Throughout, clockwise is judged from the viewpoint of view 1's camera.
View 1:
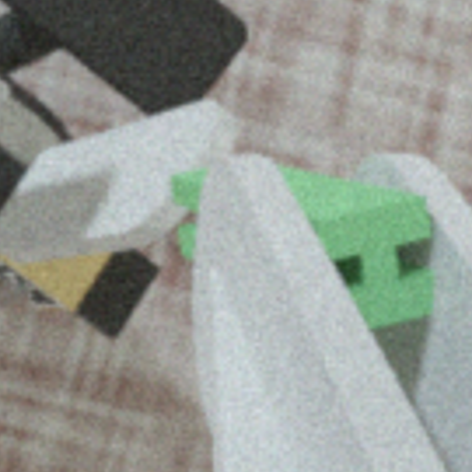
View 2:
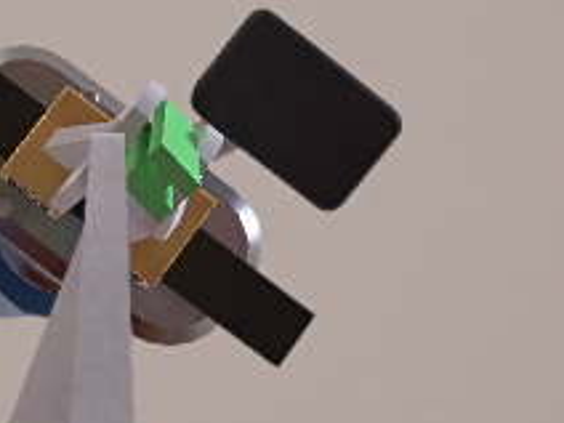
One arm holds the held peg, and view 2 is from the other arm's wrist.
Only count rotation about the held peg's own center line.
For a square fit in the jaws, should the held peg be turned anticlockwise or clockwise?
clockwise
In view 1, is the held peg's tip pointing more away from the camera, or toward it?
away
